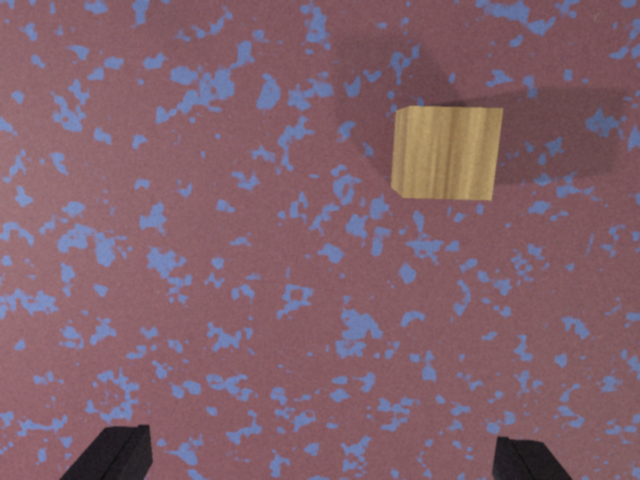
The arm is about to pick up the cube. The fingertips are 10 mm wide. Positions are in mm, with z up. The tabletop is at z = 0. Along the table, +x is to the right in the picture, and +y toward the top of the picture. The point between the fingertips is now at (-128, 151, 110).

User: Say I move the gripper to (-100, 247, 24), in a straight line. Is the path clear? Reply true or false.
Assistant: true

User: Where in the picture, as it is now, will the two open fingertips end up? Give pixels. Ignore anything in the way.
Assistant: (301, 41) and (507, 45)

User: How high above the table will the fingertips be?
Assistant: 24 mm

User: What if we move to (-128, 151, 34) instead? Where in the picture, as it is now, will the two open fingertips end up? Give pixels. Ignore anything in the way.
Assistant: (231, 303) and (419, 309)

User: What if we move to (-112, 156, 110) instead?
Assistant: (224, 422) and (572, 434)

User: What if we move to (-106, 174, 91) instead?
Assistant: (261, 309) and (563, 317)

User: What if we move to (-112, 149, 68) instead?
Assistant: (255, 352) and (490, 359)

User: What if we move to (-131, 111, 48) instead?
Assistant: (219, 413) and (410, 420)

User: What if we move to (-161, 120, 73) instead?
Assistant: (105, 441) and (333, 449)

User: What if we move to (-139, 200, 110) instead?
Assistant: (68, 221) and (460, 231)

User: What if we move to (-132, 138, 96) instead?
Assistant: (162, 445) and (449, 454)
